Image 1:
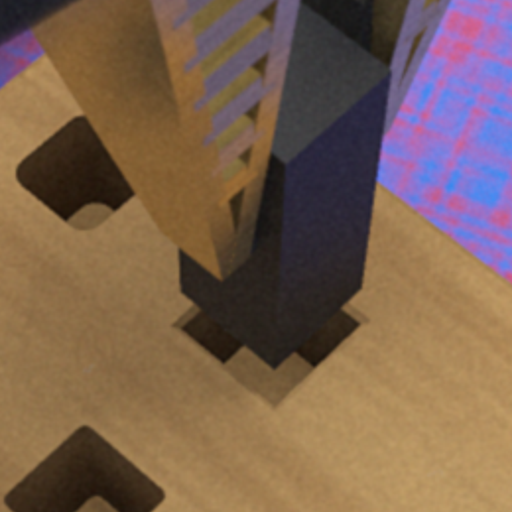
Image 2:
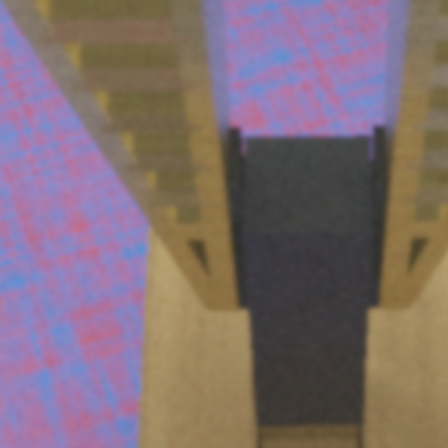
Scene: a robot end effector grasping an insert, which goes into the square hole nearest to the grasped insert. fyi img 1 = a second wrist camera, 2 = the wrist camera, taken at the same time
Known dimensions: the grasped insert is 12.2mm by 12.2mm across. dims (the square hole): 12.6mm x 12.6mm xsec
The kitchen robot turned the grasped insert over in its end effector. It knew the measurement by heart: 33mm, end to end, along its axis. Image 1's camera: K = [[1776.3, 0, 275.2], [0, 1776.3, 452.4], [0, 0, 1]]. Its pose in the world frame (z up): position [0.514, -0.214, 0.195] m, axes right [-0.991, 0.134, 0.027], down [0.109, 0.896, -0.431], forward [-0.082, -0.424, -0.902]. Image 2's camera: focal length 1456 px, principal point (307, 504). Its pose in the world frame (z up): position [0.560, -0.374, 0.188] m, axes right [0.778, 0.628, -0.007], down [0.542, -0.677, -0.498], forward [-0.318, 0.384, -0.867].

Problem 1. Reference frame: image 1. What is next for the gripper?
It's lined up and straight, so push it straight in.
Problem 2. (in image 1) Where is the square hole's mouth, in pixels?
(271, 323)
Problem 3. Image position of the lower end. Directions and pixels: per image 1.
(271, 290)
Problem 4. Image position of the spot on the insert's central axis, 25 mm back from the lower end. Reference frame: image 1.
(278, 133)
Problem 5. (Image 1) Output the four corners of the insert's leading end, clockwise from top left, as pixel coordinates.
(179, 291), (268, 213), (362, 288), (274, 370)
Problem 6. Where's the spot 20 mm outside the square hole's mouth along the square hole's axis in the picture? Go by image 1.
(277, 209)
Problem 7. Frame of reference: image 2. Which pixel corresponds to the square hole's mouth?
(309, 409)
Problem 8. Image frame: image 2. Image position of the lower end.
(309, 381)
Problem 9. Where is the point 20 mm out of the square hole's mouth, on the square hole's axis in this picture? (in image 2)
(308, 305)
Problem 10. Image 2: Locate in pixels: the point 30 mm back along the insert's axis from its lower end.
(307, 205)
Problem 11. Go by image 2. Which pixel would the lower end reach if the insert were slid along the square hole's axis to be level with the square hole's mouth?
(309, 411)
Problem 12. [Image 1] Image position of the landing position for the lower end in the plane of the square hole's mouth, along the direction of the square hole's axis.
(269, 322)
